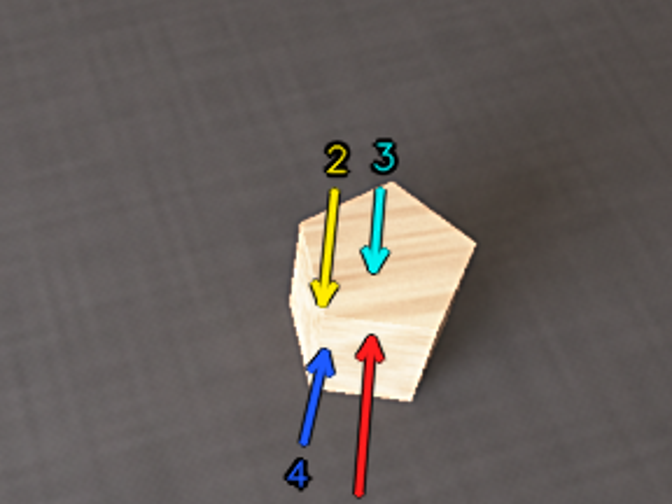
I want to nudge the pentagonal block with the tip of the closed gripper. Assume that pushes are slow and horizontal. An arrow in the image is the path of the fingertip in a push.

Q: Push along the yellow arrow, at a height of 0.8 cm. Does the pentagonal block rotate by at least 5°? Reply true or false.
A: true

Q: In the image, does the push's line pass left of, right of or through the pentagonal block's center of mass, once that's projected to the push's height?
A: Left of it

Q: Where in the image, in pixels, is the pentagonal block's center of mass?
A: [375, 297]

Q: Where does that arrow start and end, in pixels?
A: From [334, 191] to [322, 302]
